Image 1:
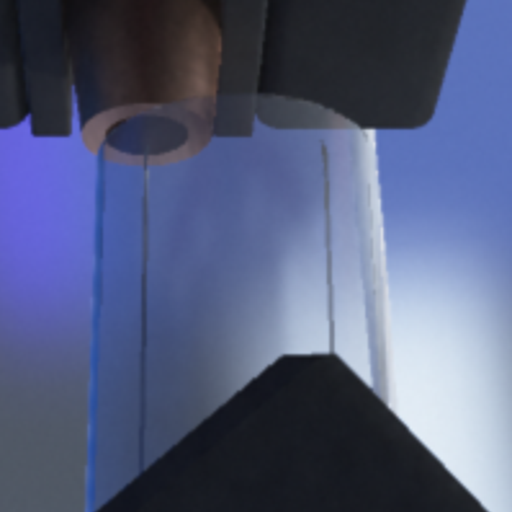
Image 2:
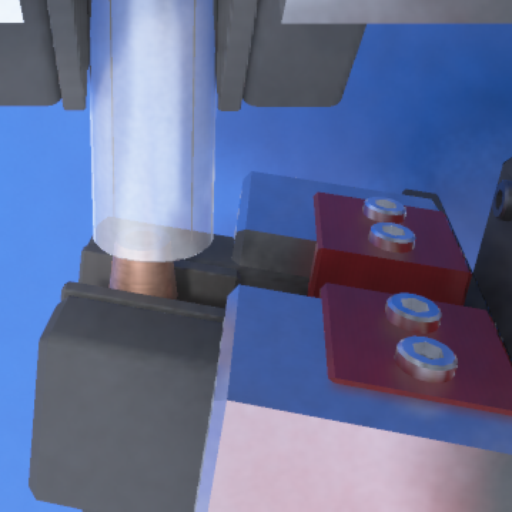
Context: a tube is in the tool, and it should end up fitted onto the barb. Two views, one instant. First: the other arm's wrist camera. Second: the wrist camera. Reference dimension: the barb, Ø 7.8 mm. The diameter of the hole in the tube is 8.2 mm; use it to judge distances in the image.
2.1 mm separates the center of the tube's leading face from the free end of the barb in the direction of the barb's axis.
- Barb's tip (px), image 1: x=146, y=135
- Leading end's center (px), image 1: x=235, y=158
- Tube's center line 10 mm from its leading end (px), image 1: x=237, y=369
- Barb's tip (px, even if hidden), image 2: x=142, y=238
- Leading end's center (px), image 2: x=153, y=237
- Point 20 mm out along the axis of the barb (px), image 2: x=142, y=61
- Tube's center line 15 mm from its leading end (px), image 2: x=152, y=99
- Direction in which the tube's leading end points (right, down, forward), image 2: [0.01, 0.95, 0.32]
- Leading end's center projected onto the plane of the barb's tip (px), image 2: x=153, y=255
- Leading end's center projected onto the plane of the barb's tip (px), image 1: x=233, y=116
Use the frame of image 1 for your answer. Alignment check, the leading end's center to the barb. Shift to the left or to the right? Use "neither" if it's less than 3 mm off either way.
Left
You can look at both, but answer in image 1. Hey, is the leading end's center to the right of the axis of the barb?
Yes
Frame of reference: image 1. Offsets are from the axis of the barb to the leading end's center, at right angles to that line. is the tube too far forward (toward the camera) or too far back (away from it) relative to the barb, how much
too far forward, 2 mm
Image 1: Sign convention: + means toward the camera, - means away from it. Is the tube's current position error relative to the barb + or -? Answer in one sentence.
The error is +.
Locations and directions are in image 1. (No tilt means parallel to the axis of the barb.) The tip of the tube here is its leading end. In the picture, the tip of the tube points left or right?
right
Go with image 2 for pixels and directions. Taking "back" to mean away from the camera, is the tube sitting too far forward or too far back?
too far forward
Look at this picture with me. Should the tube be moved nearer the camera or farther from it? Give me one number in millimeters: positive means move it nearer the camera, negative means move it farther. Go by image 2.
-4 mm
